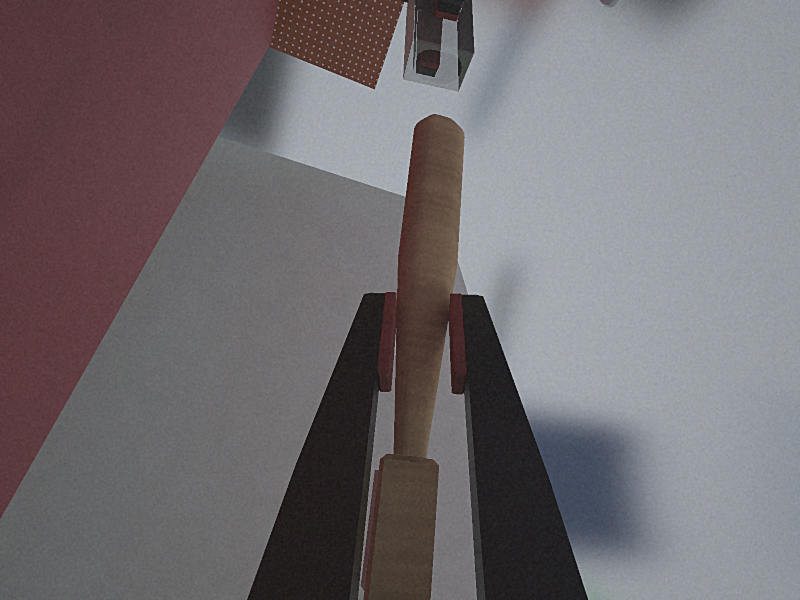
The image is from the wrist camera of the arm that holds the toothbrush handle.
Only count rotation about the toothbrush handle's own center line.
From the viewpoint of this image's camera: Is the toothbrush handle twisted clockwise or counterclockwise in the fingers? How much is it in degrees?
clockwise, 17°
